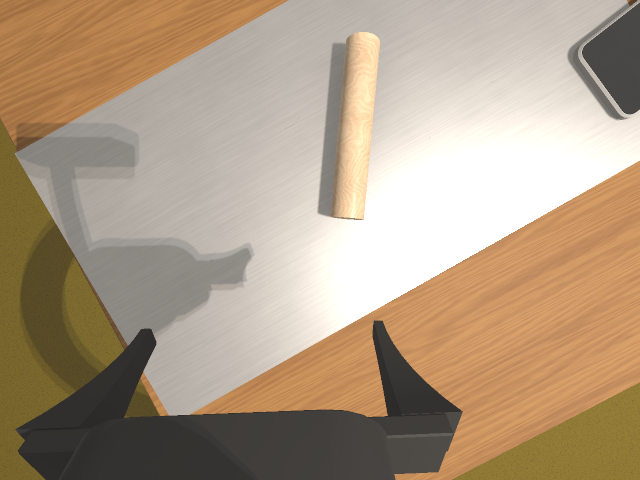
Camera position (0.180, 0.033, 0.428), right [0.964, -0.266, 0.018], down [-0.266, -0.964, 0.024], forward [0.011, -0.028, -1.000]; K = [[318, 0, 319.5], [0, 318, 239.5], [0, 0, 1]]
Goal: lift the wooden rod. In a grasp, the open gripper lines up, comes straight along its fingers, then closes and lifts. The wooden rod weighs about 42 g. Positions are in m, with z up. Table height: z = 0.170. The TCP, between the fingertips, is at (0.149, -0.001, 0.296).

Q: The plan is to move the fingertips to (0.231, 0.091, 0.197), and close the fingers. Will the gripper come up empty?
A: Yes

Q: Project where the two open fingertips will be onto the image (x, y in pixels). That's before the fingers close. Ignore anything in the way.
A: (297, 138) and (422, 135)
